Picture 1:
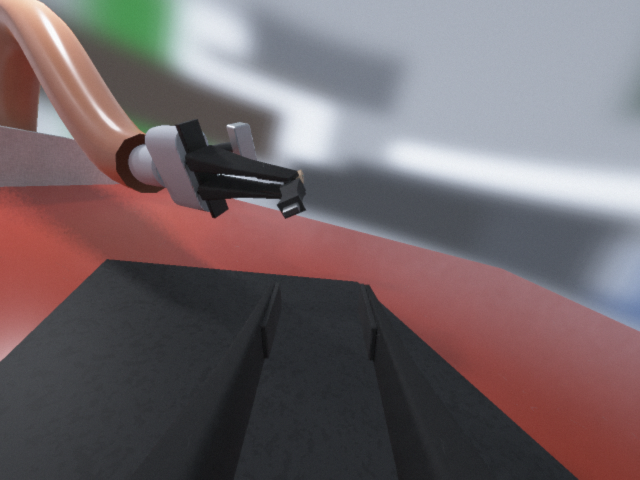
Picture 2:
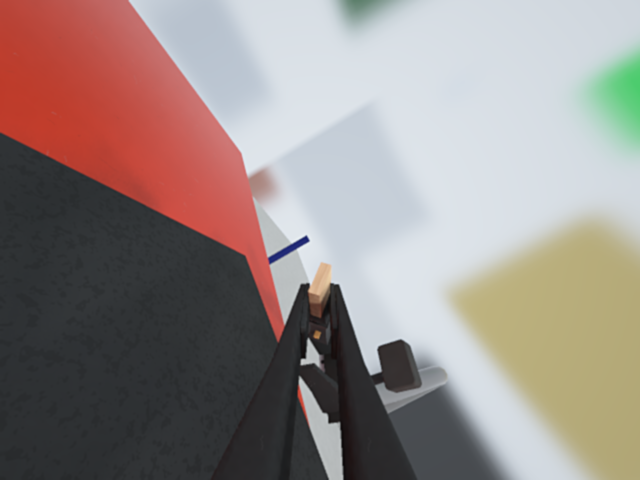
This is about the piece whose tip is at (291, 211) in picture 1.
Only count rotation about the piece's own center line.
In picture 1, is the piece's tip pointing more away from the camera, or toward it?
Toward
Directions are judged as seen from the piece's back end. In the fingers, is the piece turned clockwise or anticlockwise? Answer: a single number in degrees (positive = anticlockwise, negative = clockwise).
-19
